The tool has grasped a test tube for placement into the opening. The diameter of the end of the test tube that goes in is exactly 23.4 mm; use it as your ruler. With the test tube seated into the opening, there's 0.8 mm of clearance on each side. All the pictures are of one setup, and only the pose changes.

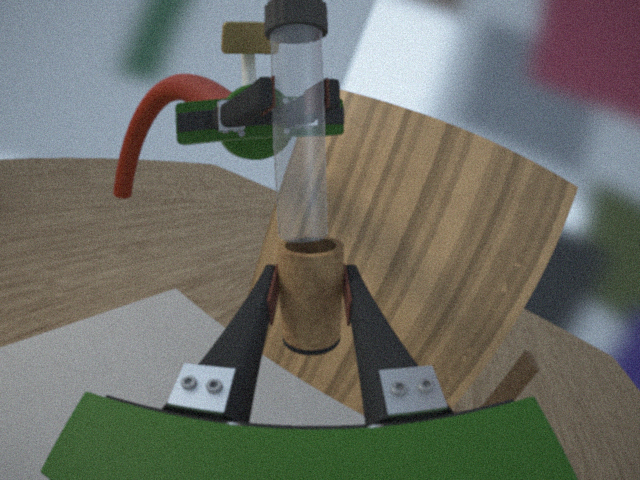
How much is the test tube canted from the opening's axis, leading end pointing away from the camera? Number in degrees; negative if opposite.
+1
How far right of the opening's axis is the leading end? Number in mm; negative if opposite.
-3.5
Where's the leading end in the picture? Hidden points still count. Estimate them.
[303, 236]
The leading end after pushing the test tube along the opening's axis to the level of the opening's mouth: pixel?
[303, 244]

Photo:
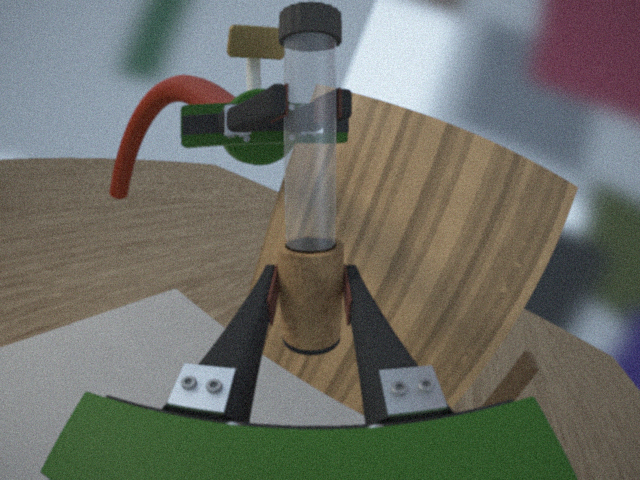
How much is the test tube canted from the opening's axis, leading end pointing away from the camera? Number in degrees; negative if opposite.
0
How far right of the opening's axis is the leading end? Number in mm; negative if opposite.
0.0
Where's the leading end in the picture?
[310, 244]
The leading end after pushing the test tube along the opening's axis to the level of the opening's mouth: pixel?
[310, 245]

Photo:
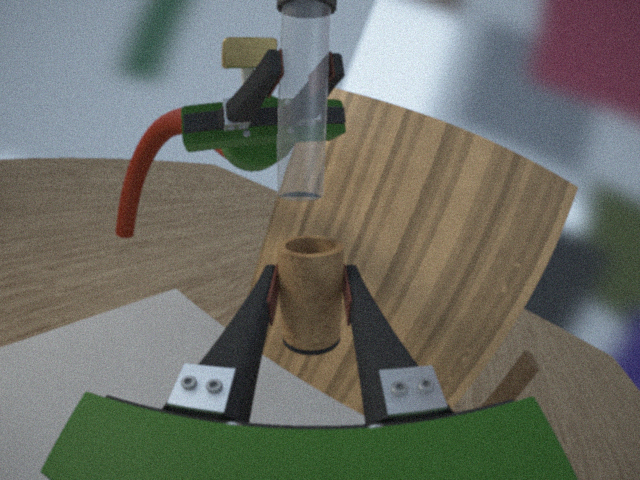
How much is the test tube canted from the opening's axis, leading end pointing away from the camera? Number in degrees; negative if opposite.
+6
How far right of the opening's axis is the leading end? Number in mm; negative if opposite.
-4.9
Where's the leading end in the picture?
[300, 196]
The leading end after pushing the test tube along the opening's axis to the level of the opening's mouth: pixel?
[300, 236]

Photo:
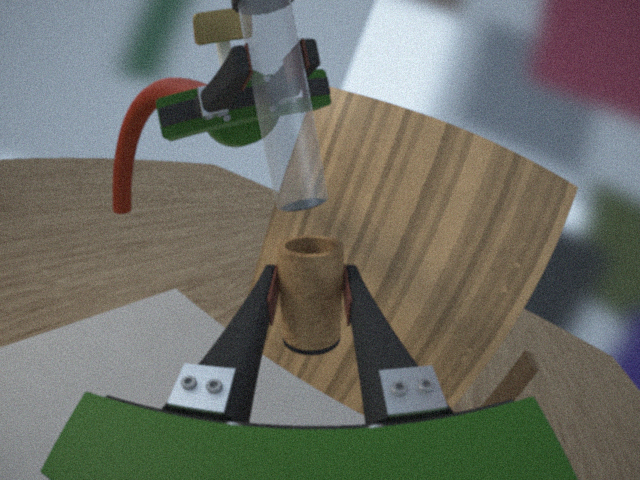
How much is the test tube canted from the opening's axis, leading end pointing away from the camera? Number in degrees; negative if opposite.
+3
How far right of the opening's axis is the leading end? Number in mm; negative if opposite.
-3.3
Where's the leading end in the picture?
[303, 204]
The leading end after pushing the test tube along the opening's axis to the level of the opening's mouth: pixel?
[303, 247]

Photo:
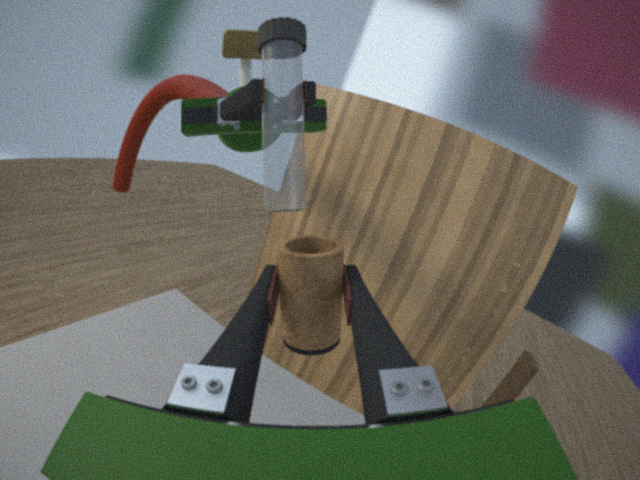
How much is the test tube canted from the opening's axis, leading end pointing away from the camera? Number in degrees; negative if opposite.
-8
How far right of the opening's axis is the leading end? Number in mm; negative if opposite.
-12.4
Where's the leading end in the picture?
[285, 210]
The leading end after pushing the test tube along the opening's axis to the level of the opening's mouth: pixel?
[286, 231]

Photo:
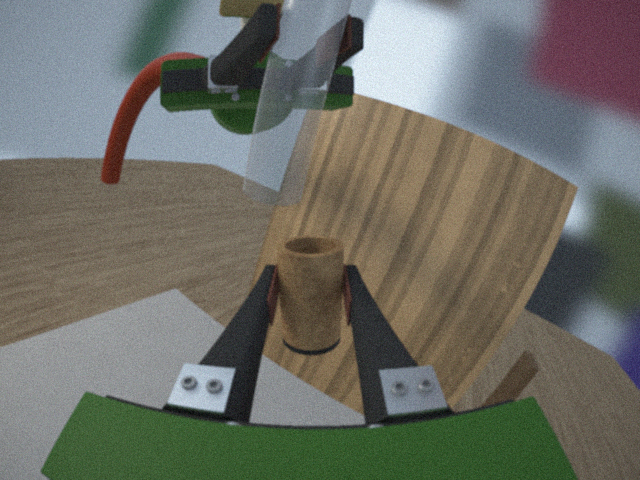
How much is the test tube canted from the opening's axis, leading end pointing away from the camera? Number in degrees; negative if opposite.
+11
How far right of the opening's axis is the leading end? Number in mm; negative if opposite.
-16.6
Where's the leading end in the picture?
[271, 195]
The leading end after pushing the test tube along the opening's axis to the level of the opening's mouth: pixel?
[274, 259]
